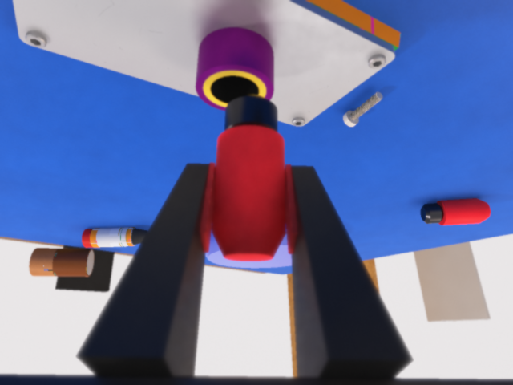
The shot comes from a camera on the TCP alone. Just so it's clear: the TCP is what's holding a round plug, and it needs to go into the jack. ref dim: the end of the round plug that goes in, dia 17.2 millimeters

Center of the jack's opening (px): (234, 91)
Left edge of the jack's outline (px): (210, 89)
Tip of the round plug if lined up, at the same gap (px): (233, 114)
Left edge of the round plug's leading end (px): (233, 104)
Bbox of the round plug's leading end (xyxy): [233, 94, 269, 115]
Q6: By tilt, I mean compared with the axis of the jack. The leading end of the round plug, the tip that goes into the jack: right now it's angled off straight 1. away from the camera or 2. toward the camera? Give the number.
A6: 1
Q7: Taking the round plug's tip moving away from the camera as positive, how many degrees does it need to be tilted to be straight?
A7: -1.8°
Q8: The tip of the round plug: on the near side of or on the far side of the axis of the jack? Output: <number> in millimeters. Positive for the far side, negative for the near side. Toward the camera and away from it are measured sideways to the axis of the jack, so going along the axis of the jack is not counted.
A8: -5.9
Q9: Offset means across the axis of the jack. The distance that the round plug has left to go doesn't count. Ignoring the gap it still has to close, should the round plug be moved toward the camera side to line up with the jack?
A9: No
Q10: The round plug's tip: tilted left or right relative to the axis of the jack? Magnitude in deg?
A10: 0.1° left
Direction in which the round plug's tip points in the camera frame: [0.01, -0.94, 0.34]
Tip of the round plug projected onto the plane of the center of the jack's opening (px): (252, 81)
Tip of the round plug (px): (251, 105)
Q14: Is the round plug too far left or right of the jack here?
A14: right
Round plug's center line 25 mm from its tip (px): (250, 175)
